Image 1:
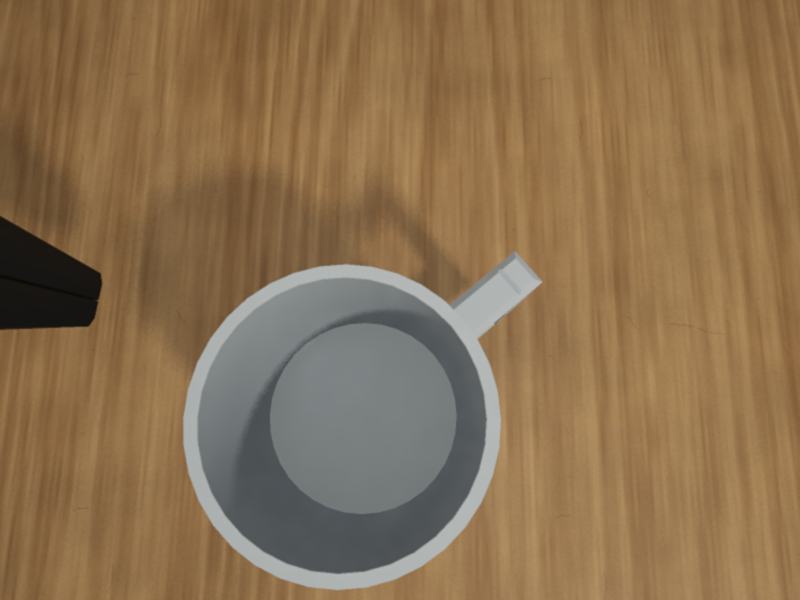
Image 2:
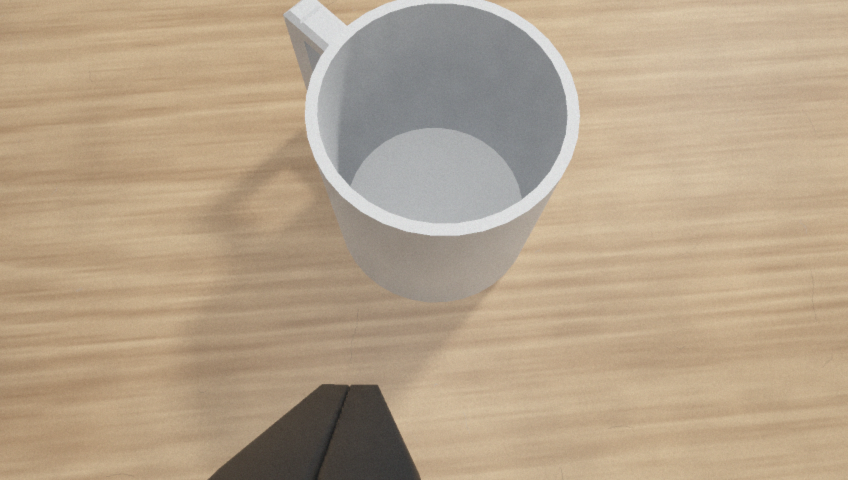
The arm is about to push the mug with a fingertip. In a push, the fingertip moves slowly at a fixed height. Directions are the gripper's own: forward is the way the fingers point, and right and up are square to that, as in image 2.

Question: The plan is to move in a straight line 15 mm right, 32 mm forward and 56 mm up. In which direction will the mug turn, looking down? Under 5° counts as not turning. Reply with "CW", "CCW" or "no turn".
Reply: no turn

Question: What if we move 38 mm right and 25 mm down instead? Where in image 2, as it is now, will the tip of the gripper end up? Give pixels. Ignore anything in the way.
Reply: (482, 475)

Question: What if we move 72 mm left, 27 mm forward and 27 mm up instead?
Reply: (128, 274)
